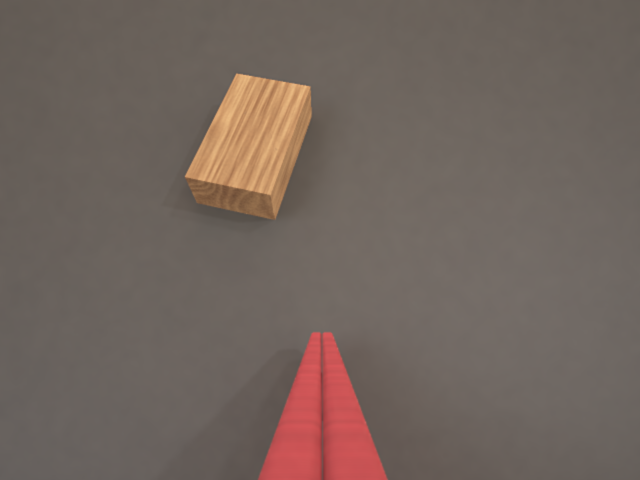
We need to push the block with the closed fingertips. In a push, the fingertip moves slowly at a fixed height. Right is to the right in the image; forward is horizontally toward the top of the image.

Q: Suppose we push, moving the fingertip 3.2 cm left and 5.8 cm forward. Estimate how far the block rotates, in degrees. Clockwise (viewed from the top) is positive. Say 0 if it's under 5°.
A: 11
